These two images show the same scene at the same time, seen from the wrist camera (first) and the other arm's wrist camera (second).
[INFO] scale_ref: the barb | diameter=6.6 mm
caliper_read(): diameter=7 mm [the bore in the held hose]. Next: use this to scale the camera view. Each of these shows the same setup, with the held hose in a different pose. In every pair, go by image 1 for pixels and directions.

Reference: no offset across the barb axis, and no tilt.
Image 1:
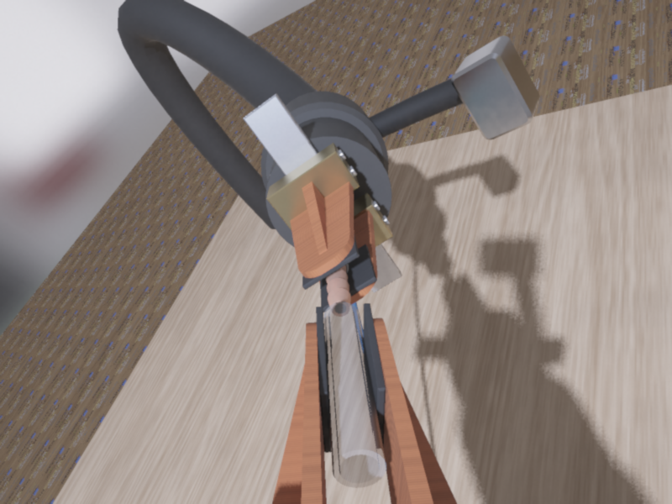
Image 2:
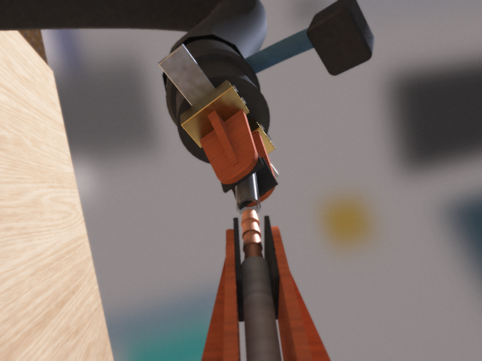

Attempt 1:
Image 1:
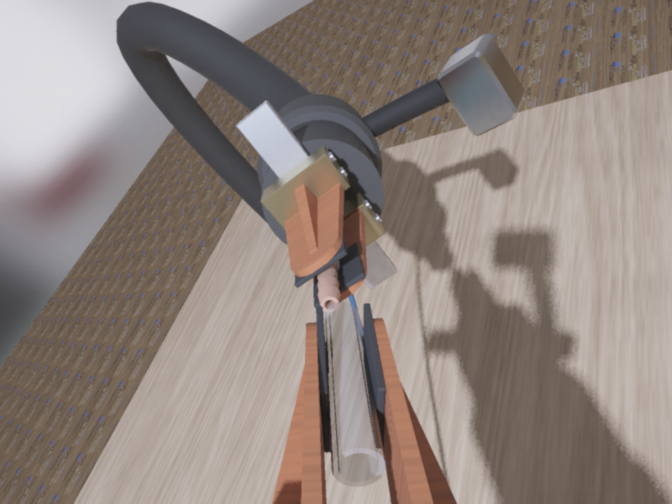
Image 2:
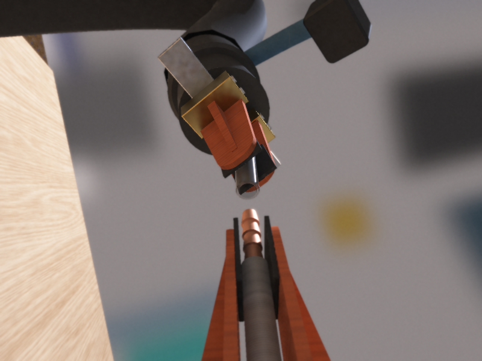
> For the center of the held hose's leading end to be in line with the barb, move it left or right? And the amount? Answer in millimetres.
Left, 2.9 mm
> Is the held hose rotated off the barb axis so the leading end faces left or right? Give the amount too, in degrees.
0°
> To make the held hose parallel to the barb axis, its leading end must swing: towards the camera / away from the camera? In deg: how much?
Towards, 1°
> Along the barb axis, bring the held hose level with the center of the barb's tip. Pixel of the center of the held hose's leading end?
(339, 297)

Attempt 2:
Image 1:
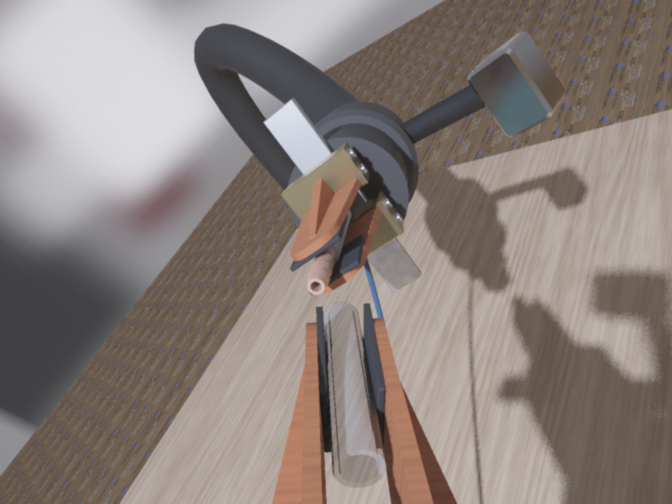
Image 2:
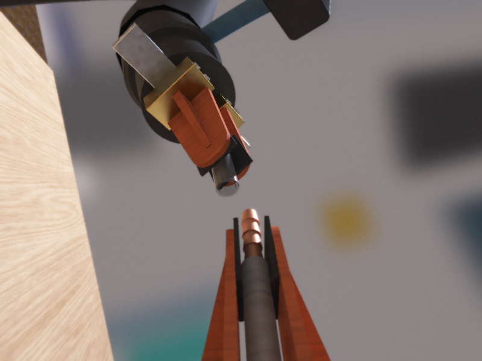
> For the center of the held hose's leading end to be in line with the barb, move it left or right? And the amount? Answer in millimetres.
Left, 8.9 mm
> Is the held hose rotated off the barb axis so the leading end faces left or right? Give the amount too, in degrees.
Left, 10°
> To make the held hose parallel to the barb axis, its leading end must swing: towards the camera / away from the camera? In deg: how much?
Away, 1°
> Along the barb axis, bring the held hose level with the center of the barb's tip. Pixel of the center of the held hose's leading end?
(345, 298)

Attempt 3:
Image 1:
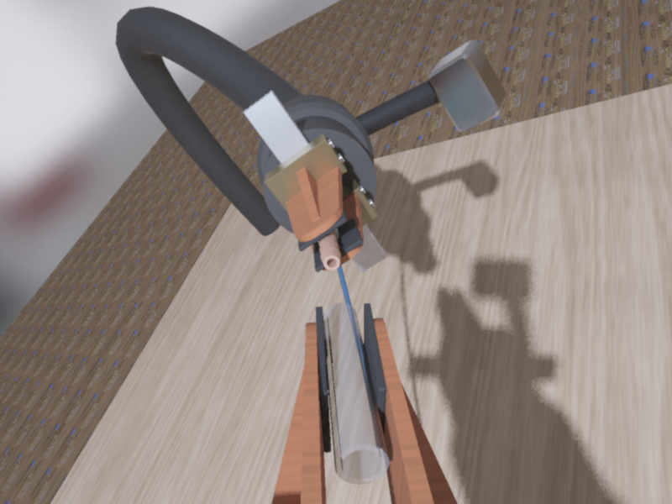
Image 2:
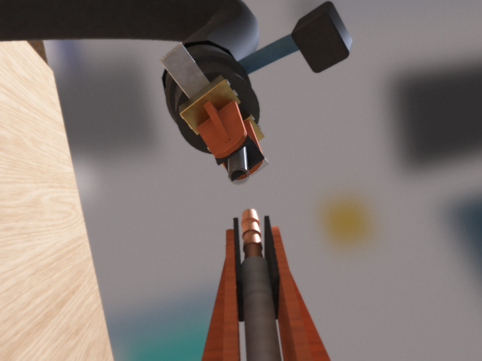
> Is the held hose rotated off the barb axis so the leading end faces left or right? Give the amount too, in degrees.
Right, 1°
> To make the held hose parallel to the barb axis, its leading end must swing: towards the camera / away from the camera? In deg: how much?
0°
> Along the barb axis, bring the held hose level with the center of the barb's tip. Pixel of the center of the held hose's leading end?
(332, 272)

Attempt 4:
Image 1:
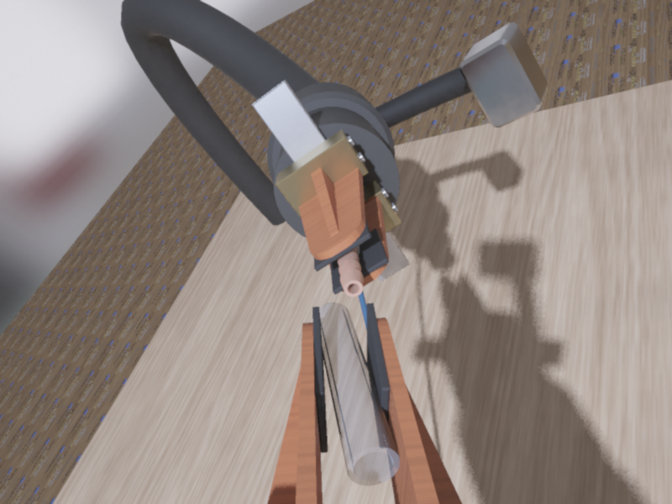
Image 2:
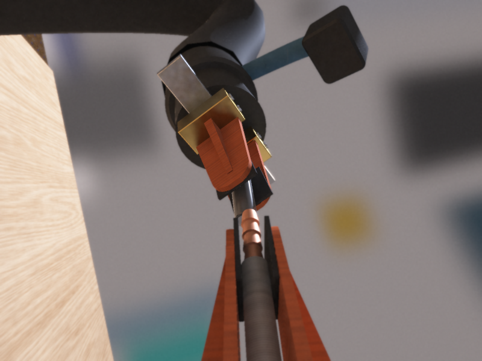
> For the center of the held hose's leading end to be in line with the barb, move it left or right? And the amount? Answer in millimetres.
Right, 6.6 mm
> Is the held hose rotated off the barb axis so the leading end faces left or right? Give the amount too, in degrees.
Left, 6°
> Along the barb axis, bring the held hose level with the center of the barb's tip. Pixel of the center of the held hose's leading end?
(331, 305)
